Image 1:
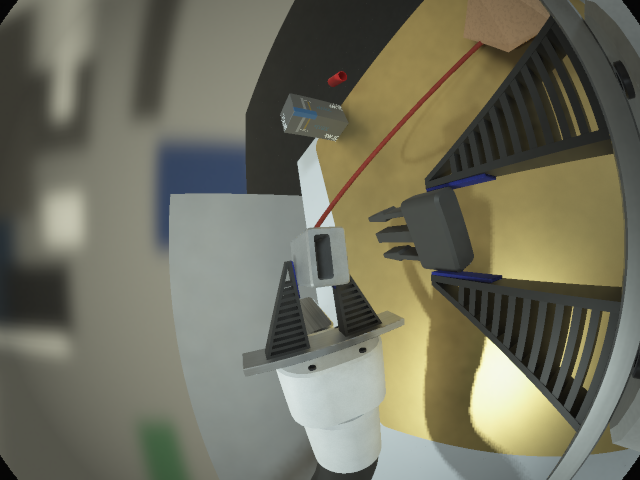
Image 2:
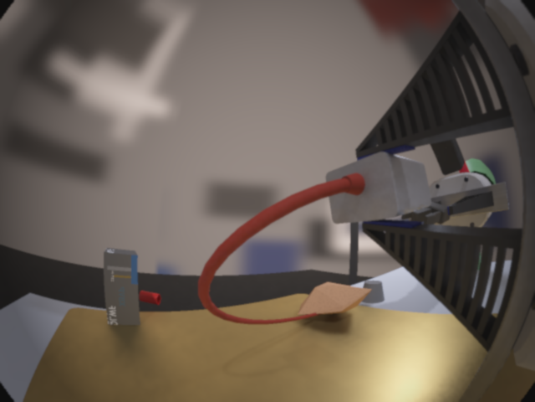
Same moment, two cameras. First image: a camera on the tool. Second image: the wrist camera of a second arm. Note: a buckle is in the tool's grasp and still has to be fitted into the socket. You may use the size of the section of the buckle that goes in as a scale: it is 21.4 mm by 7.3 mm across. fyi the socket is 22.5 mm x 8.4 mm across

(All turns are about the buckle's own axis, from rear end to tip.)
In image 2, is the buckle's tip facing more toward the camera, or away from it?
Toward

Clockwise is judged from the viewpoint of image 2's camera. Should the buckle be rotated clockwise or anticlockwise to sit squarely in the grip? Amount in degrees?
Anticlockwise, 22°
